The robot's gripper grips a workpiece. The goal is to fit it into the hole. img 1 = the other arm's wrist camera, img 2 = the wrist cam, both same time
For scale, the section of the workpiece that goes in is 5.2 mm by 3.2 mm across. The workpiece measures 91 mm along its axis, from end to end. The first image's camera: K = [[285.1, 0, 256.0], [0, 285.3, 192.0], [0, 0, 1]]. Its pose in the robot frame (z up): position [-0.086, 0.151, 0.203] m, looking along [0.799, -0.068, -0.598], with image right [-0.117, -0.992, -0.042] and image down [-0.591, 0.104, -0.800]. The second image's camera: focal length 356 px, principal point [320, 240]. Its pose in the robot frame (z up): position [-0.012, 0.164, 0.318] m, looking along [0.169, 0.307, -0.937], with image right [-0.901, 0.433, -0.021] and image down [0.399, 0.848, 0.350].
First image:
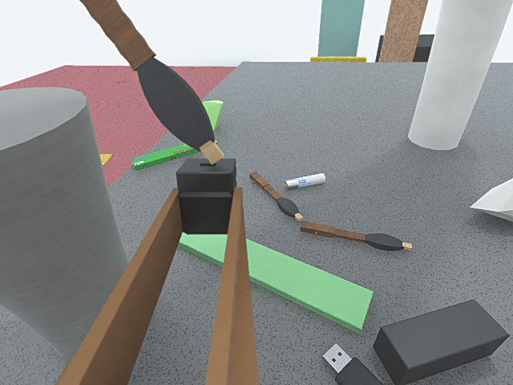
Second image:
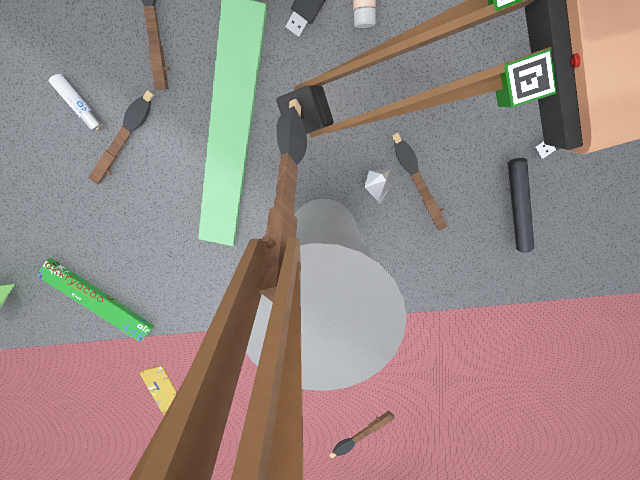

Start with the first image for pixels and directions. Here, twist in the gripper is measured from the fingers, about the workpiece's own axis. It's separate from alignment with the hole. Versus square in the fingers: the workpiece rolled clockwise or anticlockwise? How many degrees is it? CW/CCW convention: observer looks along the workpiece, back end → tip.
23.4° anticlockwise
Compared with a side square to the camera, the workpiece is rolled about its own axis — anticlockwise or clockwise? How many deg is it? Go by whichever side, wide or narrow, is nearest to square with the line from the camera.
Can't tell exactly from this view: probably between 40.0° clockwise and 9.0° clockwise. I'd look again from closer, or from another side.
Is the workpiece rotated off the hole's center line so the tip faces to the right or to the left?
Right
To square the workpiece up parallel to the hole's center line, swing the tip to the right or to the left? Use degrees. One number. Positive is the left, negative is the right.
33.5
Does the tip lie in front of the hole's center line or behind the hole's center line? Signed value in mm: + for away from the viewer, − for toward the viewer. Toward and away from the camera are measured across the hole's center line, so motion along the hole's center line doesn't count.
-1
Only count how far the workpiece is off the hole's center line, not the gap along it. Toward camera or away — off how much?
1 mm toward the camera.
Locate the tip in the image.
[217, 159]
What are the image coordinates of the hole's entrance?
[207, 164]
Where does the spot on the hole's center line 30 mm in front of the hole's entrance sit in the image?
[201, 70]
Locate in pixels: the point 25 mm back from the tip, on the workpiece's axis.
[169, 95]
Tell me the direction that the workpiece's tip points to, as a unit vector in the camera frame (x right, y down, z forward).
[0.56, 0.76, 0.34]
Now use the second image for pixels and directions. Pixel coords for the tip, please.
[295, 104]
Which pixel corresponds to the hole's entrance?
[298, 113]
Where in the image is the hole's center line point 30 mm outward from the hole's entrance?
[272, 118]
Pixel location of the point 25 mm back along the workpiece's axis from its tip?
[291, 142]
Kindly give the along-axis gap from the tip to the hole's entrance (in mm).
2
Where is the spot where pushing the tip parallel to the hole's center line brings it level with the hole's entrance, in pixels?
[297, 104]
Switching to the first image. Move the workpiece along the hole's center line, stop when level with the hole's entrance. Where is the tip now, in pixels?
[218, 165]
